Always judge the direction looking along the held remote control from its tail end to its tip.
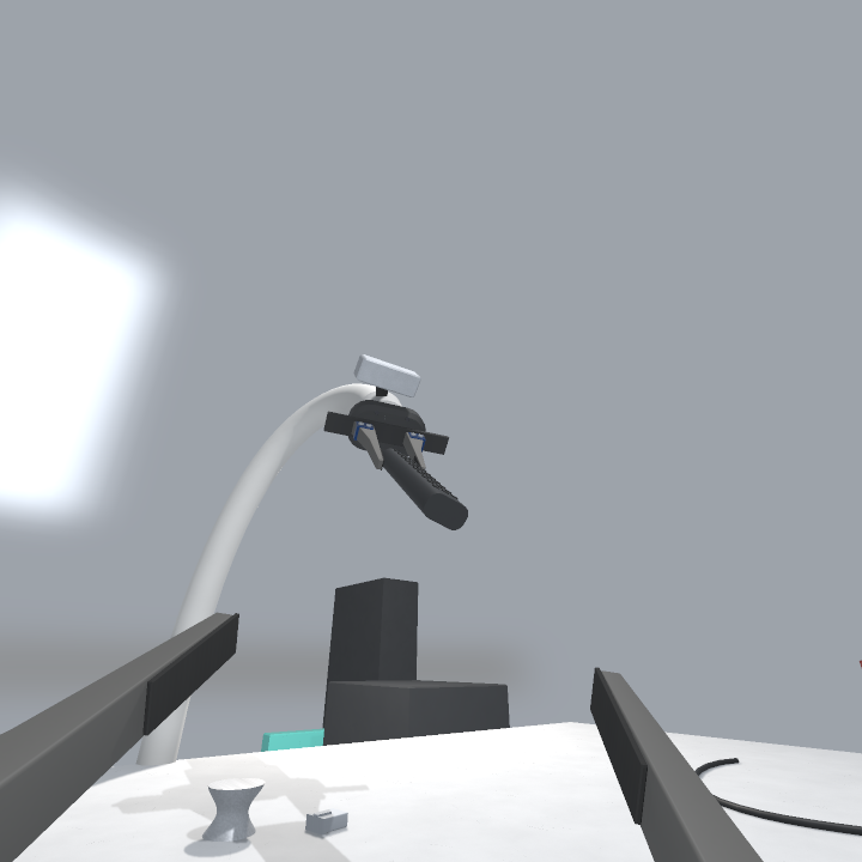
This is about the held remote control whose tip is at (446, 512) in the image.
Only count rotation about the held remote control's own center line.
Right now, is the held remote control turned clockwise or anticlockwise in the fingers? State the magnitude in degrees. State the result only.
Anticlockwise, 18°
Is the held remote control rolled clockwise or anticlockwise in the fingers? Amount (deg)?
Anticlockwise, 18°
